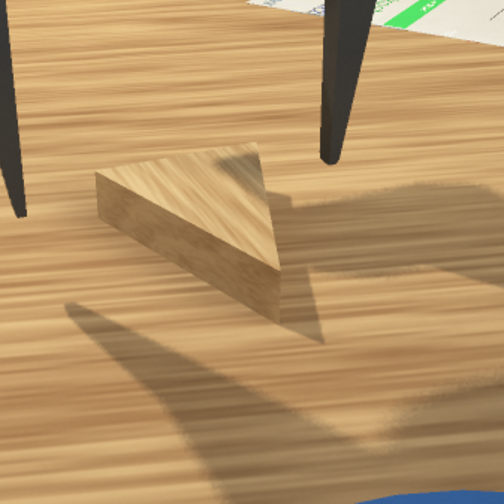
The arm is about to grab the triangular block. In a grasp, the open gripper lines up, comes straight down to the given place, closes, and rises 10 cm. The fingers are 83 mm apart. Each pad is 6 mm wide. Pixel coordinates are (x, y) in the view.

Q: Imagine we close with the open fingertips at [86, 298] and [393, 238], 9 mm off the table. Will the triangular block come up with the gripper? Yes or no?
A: Yes
